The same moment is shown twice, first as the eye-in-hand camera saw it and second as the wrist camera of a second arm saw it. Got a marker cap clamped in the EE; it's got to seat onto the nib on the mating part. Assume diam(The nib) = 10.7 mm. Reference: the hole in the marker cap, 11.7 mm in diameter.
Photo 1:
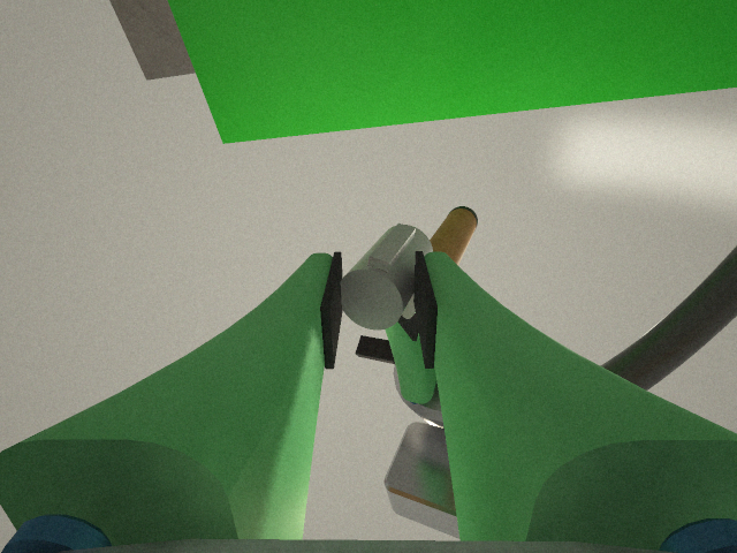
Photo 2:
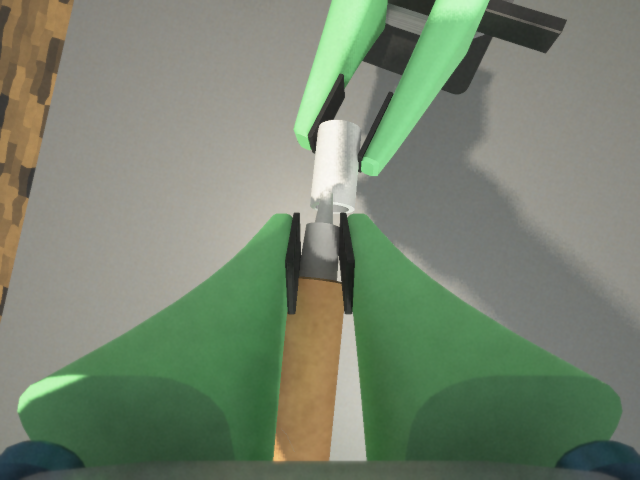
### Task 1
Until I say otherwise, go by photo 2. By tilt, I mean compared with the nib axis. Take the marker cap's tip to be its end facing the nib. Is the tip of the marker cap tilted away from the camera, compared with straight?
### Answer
Yes
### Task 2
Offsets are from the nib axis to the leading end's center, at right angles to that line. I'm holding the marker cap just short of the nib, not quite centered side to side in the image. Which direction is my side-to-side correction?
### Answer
Leftward.
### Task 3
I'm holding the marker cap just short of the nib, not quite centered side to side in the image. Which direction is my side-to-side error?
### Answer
Rightward.
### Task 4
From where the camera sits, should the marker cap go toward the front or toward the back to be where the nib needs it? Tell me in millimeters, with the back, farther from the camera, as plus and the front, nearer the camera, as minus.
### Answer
-21.6 mm
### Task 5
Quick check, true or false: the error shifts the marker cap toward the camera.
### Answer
False
